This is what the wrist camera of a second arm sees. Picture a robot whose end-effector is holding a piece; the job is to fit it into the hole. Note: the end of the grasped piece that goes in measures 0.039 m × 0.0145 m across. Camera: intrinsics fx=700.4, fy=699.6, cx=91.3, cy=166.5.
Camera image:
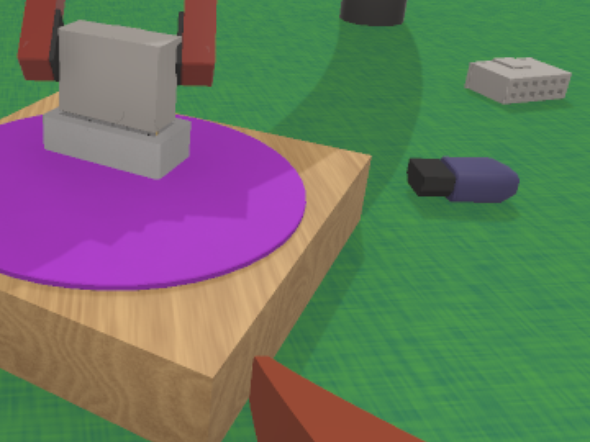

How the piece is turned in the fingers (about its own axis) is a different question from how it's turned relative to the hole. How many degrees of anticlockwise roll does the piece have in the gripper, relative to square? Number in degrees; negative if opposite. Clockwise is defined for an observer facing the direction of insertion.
-26
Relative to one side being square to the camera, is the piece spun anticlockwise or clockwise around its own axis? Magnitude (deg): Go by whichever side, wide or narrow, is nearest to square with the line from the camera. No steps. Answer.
Clockwise, 31°
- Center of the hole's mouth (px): (115,118)
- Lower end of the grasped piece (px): (116,115)
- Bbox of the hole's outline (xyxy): [58, 102, 174, 137]
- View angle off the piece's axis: 68°
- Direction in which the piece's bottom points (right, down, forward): [0.00, 0.90, 0.43]
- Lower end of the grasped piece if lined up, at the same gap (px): (115,115)
